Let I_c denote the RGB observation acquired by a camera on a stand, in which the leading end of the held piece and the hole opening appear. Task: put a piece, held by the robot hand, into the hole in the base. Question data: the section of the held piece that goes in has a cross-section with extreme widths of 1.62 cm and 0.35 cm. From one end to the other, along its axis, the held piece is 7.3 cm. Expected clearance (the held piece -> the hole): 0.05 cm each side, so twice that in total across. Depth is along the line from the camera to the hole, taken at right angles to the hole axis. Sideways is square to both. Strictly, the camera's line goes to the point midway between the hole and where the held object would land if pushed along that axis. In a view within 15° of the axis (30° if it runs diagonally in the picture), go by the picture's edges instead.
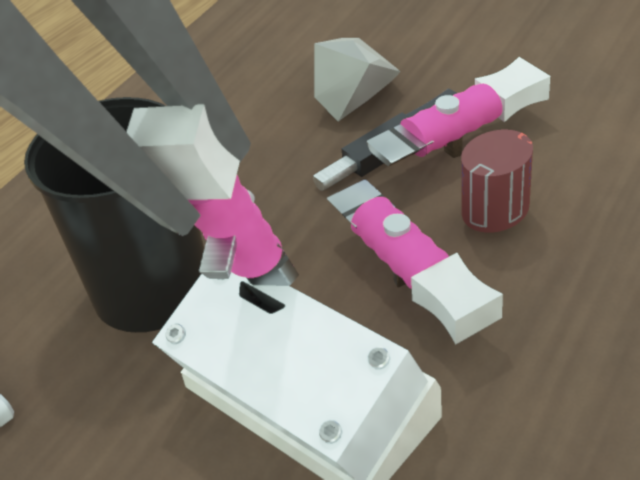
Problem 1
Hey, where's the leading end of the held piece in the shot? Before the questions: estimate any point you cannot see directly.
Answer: (271,280)
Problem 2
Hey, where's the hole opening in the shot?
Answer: (259,298)
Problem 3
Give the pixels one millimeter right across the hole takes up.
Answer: 3.6
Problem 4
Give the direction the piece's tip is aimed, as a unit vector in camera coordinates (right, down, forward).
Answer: [0.29, 0.50, 0.81]
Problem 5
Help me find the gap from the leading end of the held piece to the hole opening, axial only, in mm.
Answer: 0
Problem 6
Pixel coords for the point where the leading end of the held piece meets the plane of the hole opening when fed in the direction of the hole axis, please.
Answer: (272,281)
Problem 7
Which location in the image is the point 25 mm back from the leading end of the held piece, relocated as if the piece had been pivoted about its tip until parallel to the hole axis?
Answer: (237,239)
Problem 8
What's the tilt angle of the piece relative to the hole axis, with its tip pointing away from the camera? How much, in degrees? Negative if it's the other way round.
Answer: 0
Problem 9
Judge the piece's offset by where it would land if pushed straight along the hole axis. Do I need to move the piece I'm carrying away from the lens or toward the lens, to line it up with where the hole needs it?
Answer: I need to move it toward the lens.
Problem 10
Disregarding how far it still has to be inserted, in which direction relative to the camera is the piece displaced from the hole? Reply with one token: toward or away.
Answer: away
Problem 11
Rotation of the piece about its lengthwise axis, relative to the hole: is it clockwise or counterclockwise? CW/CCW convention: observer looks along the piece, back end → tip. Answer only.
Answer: Counterclockwise
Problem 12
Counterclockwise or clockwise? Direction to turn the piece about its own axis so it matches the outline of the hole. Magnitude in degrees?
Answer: 27° clockwise
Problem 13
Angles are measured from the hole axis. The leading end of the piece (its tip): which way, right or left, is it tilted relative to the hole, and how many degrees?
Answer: Left, 3°
